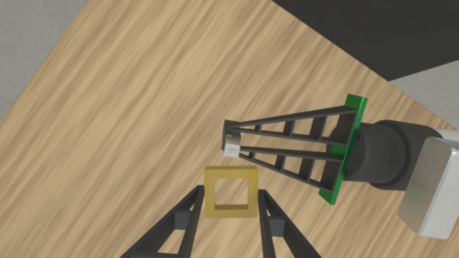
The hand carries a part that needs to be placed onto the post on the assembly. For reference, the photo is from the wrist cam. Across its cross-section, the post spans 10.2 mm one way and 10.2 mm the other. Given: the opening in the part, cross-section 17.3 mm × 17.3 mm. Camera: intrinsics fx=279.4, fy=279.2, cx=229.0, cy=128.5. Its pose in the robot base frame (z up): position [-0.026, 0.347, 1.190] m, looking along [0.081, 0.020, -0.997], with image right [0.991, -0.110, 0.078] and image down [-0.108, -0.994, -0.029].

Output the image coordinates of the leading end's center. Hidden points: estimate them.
(231, 189)

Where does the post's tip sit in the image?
(232, 152)

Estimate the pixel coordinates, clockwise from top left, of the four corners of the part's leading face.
(204, 165), (257, 165), (256, 212), (206, 212)

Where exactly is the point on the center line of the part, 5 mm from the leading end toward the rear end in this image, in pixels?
(231, 193)

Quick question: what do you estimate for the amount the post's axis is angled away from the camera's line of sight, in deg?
19°

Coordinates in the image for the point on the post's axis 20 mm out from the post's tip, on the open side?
(232, 162)

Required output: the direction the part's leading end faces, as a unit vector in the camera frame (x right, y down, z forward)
[-0.01, -0.25, 0.97]

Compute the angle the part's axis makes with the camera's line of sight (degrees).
26°

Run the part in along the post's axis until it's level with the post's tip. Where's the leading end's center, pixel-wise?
(229, 157)

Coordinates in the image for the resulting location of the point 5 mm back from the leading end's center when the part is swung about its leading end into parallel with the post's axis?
(231, 193)

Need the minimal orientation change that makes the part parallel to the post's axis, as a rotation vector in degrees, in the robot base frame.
[0, 0, 0]

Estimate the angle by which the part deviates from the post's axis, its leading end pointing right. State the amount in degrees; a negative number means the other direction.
0

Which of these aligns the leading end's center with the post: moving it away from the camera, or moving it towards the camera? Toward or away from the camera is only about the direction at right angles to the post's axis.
Towards

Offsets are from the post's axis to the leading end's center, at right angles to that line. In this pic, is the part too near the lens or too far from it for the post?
Too far

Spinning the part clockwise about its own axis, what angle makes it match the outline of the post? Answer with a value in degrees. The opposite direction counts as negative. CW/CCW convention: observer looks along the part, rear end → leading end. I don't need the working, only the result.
10

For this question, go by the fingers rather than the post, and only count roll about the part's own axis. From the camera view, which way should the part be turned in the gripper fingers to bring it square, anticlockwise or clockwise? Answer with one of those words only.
clockwise

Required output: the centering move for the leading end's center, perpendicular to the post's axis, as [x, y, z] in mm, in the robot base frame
[1.8, 3.3, 1.1]

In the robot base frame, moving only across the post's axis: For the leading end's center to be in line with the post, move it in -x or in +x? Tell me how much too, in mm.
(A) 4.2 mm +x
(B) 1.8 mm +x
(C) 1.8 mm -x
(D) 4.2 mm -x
B

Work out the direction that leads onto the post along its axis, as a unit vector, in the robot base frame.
[0.09, 0.27, -0.96]

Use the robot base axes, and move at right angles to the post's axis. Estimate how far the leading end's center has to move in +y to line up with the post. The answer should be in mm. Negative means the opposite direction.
3.3
